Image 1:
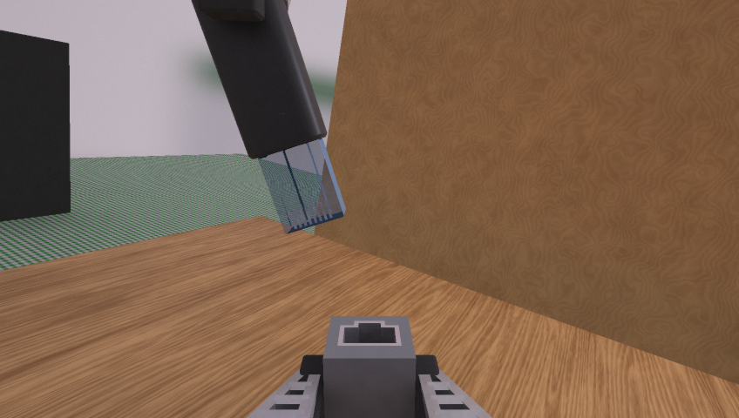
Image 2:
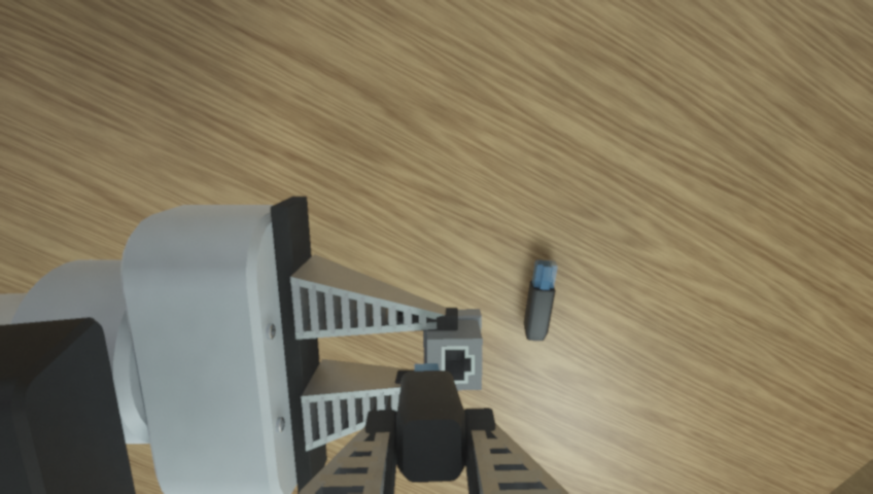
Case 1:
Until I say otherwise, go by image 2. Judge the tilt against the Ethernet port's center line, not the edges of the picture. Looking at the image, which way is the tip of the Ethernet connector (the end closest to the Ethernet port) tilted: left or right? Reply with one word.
left
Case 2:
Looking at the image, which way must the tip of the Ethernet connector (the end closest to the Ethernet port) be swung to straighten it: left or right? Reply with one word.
right
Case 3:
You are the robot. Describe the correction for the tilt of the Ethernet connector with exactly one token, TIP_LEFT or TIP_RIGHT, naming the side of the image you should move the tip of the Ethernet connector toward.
TIP_RIGHT
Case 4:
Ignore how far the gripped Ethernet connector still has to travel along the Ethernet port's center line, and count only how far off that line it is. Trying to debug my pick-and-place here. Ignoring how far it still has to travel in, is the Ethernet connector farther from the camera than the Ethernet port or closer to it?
Closer
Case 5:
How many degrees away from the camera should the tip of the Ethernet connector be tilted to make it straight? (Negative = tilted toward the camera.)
-17°
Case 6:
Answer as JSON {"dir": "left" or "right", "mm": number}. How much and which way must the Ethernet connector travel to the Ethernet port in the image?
{"dir": "right", "mm": 9.1}
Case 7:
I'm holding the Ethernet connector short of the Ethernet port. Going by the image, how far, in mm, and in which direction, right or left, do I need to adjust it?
9.1 mm, right
